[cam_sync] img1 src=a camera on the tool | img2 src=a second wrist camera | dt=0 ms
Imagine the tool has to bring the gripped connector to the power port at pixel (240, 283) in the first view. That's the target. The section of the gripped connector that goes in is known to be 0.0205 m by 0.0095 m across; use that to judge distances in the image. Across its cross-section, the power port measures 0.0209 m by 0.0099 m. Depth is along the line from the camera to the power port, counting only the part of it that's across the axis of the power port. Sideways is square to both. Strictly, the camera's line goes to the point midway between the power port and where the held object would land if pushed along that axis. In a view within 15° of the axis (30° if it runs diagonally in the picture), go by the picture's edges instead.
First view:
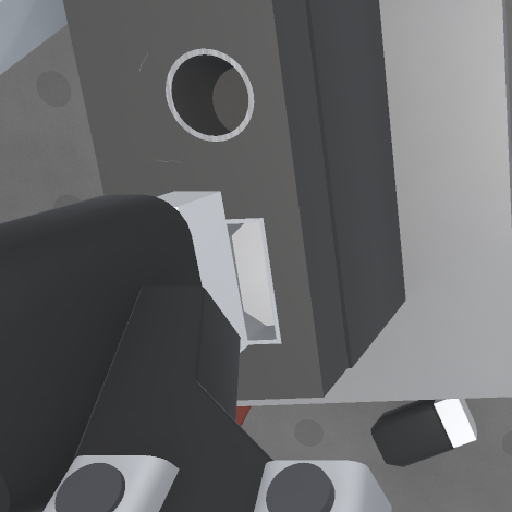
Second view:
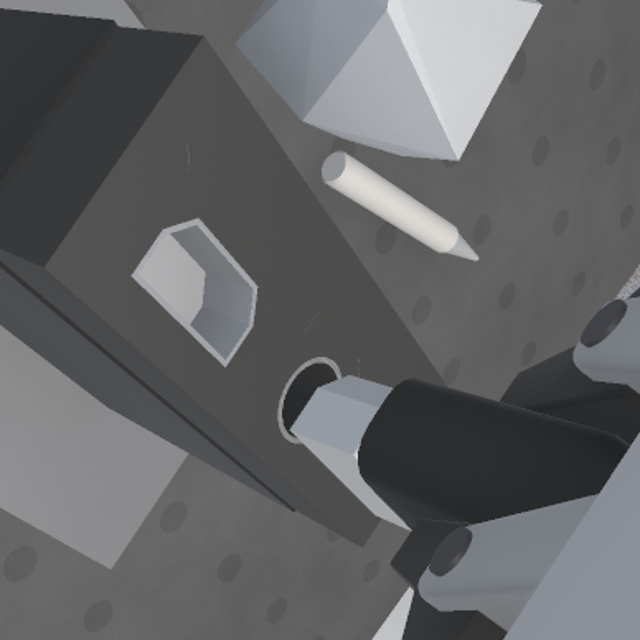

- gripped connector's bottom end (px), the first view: (199, 270)
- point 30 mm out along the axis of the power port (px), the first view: (139, 330)
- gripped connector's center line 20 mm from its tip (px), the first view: (96, 329)
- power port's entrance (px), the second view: (205, 289)
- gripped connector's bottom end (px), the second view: (355, 441)
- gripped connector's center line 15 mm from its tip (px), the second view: (458, 479)
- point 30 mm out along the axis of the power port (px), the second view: (380, 355)
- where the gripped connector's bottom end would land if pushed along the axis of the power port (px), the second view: (199, 368)
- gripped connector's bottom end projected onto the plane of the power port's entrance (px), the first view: (281, 241)
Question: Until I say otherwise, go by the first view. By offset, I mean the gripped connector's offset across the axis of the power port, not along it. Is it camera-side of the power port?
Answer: Yes.
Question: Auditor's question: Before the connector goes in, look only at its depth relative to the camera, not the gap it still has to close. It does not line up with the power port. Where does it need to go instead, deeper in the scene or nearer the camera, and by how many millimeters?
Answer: Deeper in the scene, 10.3 mm
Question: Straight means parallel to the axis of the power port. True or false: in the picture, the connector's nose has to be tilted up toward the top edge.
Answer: False
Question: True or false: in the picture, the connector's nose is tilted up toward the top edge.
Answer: True
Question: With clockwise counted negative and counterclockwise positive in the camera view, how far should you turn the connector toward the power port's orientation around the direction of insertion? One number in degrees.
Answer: +2°
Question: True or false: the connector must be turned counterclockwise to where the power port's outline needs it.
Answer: True
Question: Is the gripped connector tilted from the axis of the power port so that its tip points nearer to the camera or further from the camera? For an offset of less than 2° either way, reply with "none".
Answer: nearer
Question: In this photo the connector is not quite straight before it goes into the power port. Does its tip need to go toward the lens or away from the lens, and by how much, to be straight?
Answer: Away from the lens, 4°
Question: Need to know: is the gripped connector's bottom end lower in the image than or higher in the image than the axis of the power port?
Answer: higher
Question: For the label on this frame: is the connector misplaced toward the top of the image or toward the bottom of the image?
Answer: Top
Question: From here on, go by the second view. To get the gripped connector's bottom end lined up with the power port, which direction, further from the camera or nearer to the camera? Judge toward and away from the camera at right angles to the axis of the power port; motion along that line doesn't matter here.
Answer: nearer
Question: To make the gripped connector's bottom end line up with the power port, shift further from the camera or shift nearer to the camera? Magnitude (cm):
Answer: 0.46 cm nearer
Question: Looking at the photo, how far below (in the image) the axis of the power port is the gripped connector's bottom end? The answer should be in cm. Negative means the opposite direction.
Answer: +1.00
